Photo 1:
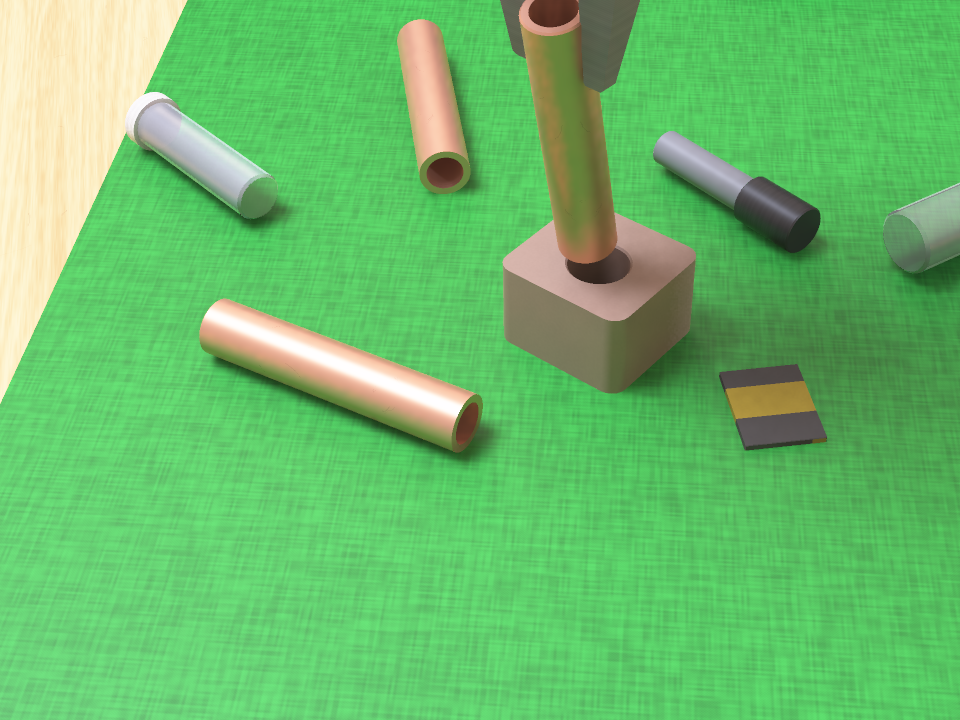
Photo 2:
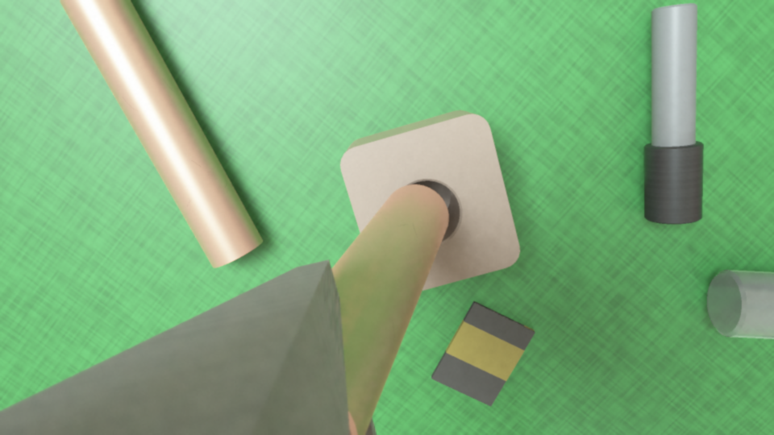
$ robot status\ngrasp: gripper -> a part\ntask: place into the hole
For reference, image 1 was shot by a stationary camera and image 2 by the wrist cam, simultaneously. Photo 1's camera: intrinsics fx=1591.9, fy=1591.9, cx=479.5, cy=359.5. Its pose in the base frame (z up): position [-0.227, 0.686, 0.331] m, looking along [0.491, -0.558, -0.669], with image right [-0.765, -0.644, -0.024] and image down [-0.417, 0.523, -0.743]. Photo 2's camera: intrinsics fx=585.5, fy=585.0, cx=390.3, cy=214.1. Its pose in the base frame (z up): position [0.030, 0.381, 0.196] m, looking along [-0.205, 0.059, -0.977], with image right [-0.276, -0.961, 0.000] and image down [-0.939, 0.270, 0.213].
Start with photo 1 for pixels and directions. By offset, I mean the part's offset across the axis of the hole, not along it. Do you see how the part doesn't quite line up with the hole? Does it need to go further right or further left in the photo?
It needs to go further right.
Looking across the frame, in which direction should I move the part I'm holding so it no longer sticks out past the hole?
To the right.
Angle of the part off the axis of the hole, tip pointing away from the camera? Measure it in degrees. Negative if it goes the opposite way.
12.3
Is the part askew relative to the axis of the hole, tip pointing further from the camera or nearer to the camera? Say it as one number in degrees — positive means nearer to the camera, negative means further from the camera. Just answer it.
-12.3
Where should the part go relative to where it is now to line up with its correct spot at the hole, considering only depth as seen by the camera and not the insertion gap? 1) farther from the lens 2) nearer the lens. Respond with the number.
1
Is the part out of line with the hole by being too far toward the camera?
Yes
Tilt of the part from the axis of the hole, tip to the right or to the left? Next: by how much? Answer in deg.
6.3 degrees right
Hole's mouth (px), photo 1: (598, 262)
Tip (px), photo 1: (587, 240)
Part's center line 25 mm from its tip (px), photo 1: (579, 183)
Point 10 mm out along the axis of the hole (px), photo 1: (599, 236)
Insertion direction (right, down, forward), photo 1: [0.02, 0.74, 0.67]
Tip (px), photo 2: (415, 216)
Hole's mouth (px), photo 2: (426, 213)
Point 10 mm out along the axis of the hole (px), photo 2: (429, 221)
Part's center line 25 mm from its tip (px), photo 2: (396, 249)
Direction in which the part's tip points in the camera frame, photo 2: [0.22, -0.30, 0.93]
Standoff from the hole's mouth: 9 mm
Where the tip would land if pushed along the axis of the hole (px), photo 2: (414, 209)
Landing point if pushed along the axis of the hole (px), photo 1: (586, 264)
